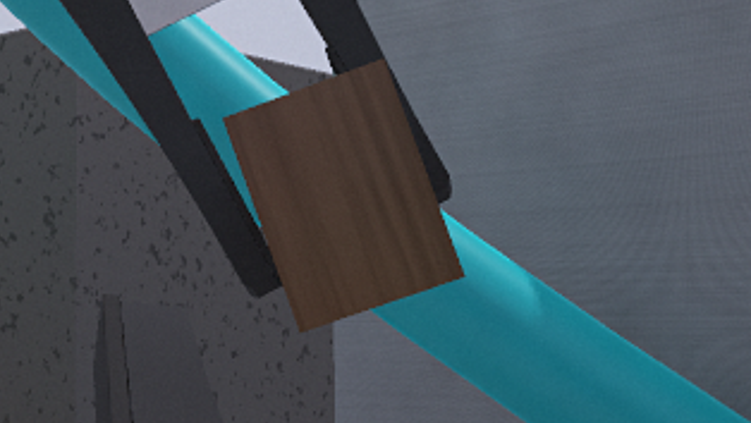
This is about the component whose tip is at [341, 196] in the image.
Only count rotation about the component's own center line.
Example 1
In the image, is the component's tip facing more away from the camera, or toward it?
Toward
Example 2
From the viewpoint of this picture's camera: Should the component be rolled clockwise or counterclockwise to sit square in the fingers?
Counterclockwise
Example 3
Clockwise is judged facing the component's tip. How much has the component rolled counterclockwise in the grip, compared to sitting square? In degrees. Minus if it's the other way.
-8
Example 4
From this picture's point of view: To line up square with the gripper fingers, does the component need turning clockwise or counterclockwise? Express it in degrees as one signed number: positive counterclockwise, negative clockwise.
8
